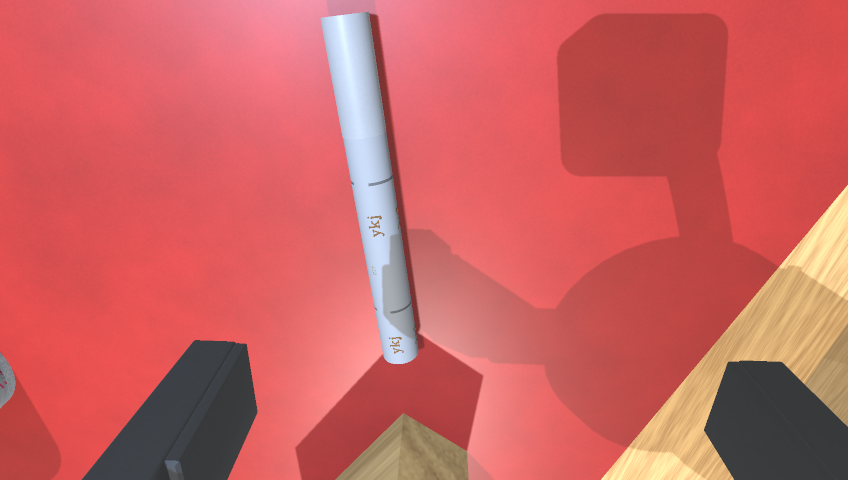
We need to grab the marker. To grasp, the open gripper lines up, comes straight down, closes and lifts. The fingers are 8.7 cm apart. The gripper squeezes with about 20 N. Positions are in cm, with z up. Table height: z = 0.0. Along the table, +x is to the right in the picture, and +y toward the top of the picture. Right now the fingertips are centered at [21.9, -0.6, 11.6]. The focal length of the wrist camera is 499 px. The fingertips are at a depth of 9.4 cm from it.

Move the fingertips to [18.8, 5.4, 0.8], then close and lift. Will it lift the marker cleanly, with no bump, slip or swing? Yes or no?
Yes

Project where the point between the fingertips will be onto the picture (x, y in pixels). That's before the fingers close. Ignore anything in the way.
[375, 23]

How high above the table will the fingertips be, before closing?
0.8 cm

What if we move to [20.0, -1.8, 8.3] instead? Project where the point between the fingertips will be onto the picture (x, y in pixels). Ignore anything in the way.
[397, 335]

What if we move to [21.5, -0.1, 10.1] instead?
[458, 317]

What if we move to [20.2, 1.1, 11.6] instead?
[390, 309]

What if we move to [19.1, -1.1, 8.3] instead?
[360, 309]

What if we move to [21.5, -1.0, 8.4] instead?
[457, 311]

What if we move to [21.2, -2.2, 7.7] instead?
[444, 335]
